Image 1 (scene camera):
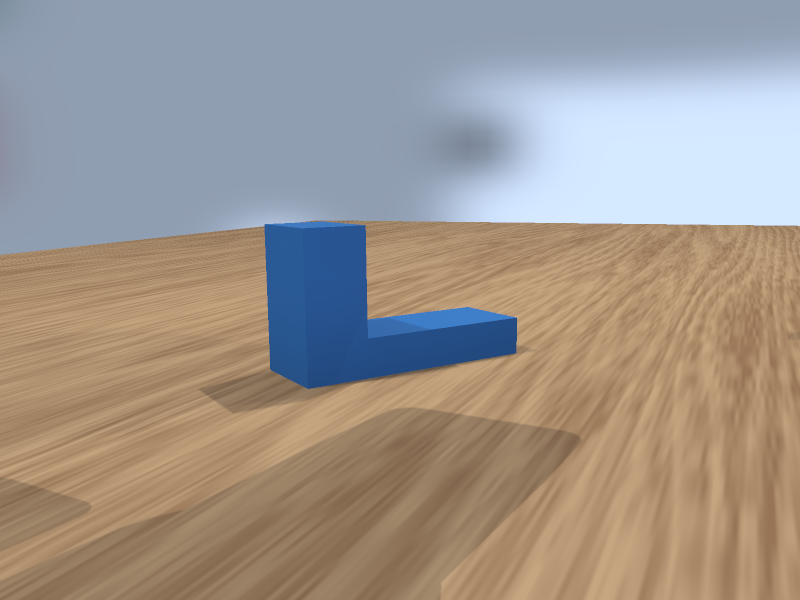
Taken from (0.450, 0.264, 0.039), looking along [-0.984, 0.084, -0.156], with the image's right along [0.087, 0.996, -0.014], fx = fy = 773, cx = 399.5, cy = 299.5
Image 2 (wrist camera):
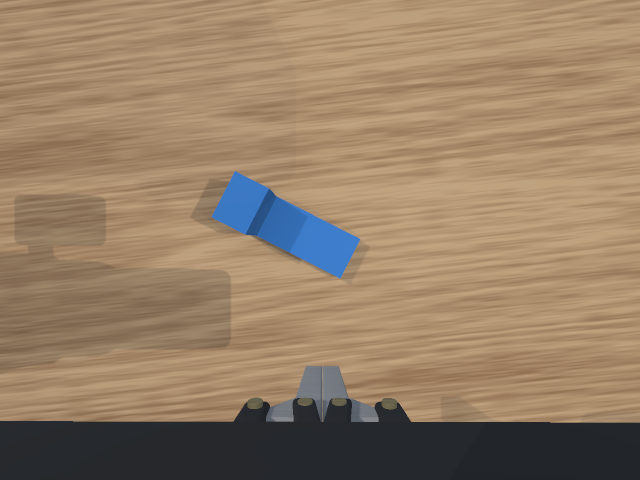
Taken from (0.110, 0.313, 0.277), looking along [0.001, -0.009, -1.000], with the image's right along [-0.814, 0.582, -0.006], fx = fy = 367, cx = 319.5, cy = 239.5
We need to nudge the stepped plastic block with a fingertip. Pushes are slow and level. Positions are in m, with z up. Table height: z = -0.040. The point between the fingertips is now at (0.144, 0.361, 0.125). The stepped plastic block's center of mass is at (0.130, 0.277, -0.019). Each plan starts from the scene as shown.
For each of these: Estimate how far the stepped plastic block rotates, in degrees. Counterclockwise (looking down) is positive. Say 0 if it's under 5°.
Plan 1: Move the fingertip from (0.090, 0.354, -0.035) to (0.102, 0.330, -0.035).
0
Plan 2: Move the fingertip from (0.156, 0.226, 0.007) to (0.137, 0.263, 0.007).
0
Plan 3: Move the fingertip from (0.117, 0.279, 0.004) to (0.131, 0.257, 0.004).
18
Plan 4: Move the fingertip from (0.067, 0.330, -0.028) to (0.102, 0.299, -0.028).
-15
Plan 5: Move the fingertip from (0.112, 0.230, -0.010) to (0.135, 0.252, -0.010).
21
